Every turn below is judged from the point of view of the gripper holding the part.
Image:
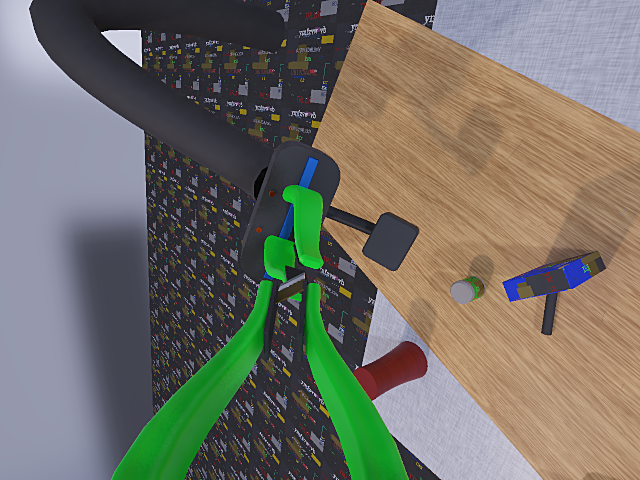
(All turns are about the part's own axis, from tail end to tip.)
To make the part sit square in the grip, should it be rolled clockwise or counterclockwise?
Clockwise
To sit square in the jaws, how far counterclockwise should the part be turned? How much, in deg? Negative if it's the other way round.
-31
